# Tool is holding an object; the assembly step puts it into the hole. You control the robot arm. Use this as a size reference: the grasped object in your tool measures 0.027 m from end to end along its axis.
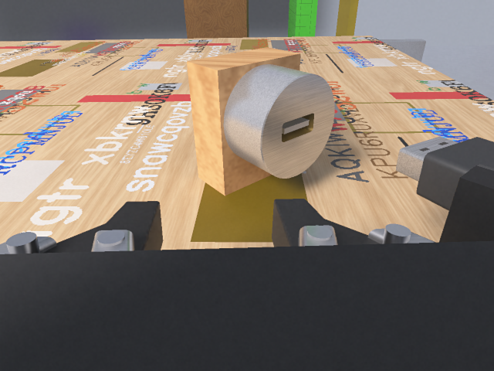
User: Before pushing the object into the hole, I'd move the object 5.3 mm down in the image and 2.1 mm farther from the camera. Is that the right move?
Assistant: No. Swing the object's back end 3.2 deg up in the image and 12.0 deg farther from the camera, pivoting on its leading end. Then make that move, and guide it straight in.
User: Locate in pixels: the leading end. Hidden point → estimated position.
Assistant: (418, 153)
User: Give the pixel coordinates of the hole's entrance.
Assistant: (298, 127)
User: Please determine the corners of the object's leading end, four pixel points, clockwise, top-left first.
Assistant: (399, 148), (441, 135), (435, 157), (394, 171)
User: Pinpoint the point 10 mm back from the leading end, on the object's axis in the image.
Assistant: (450, 166)
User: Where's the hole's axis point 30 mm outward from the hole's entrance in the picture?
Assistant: (365, 153)
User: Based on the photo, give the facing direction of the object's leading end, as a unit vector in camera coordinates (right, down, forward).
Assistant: [-0.46, -0.42, 0.78]
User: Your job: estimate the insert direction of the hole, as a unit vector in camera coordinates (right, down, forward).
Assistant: [-0.63, -0.39, 0.67]
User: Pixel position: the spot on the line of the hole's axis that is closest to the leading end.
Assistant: (412, 171)
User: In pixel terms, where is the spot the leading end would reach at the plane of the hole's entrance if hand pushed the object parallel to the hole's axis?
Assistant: (300, 113)
